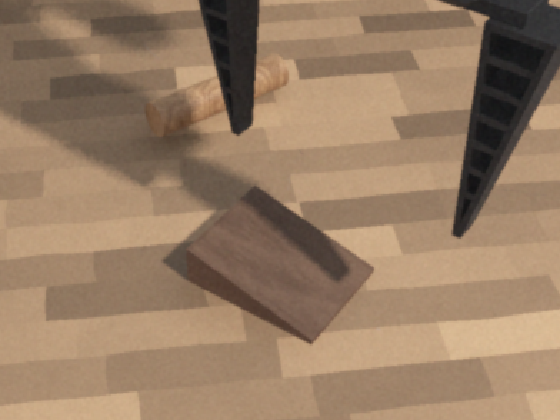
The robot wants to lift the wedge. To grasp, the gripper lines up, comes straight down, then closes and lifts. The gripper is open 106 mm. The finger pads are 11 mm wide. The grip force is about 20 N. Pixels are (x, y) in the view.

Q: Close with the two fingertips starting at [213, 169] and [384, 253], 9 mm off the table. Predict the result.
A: The fingers miss it, and close on air.
